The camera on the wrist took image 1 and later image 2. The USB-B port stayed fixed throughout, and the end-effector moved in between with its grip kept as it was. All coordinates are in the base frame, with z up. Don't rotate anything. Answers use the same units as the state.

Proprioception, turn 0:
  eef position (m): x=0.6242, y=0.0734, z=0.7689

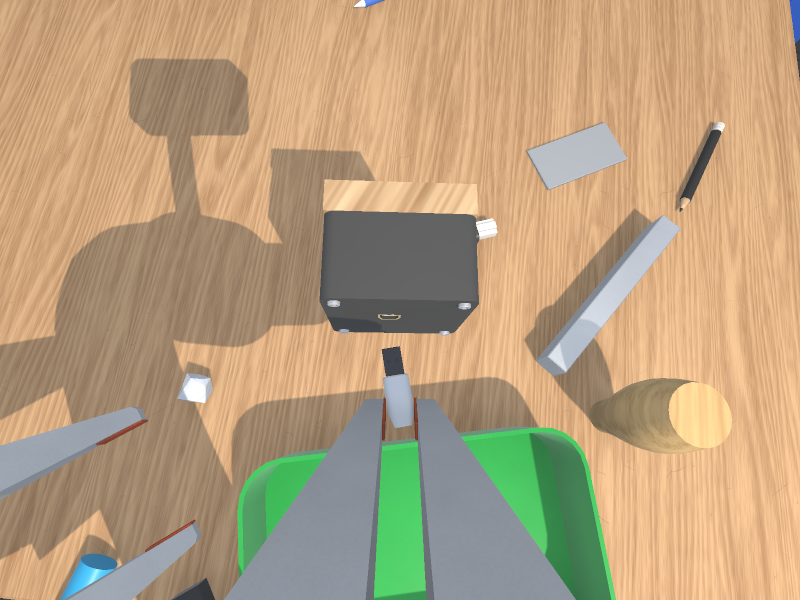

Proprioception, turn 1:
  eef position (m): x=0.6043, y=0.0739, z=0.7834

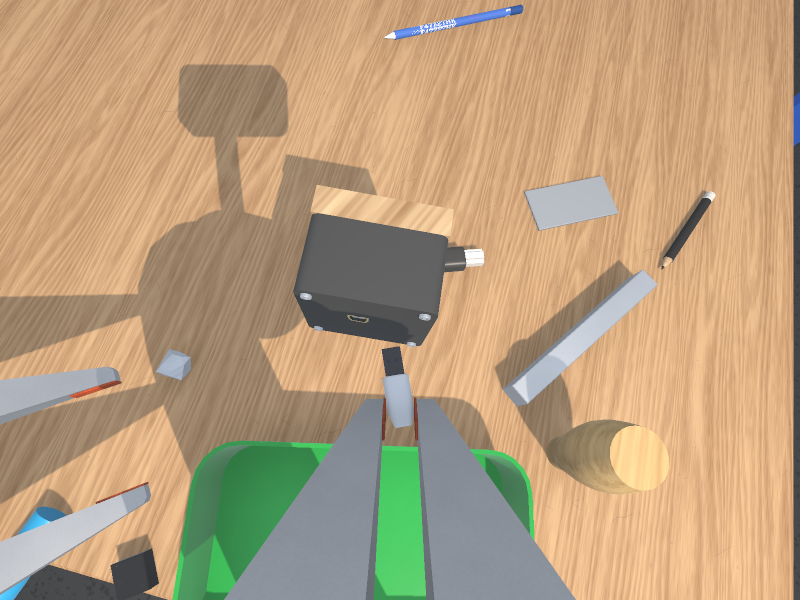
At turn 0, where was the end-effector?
x=0.6242, y=0.0734, z=0.7689
